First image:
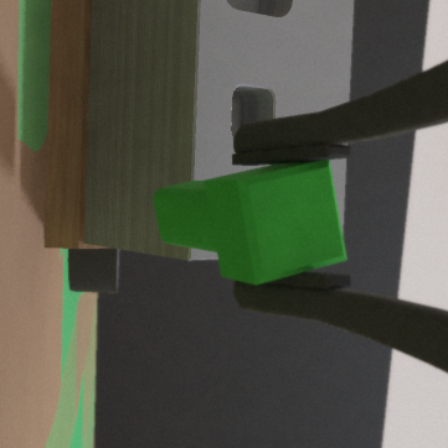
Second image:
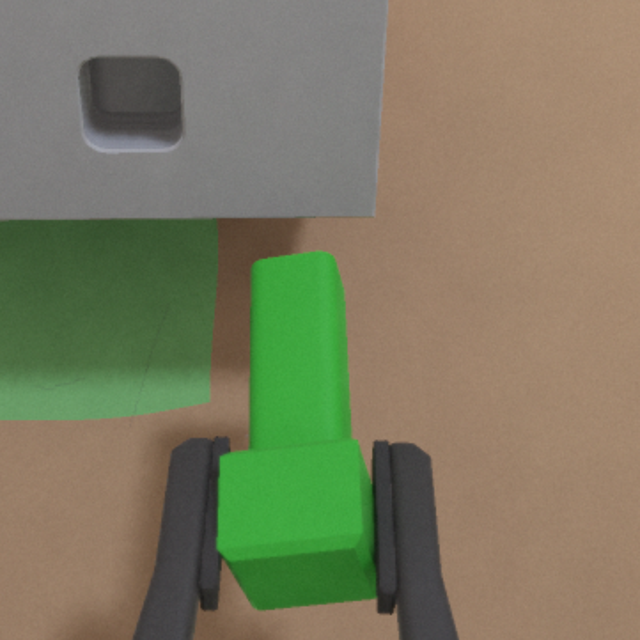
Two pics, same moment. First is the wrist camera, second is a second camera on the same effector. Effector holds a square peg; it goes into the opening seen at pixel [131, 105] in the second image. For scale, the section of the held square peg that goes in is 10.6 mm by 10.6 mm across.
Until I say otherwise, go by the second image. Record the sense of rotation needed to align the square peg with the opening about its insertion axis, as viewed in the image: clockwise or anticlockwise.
clockwise

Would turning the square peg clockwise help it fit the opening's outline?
Yes.

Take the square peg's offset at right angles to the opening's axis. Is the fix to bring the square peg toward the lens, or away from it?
Toward the lens, 21 mm.

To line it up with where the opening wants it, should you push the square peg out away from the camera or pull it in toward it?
Pull in

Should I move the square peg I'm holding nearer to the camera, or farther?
I should move it nearer.

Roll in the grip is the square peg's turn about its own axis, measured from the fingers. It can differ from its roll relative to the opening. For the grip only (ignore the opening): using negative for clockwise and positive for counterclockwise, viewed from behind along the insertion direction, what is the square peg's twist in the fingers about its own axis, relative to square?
12.4°

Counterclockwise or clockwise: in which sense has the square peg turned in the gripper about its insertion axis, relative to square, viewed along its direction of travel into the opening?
Counterclockwise

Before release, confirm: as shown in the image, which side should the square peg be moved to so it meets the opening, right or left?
Left

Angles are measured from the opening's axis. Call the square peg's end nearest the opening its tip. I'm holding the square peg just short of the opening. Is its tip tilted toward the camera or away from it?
Toward the camera.
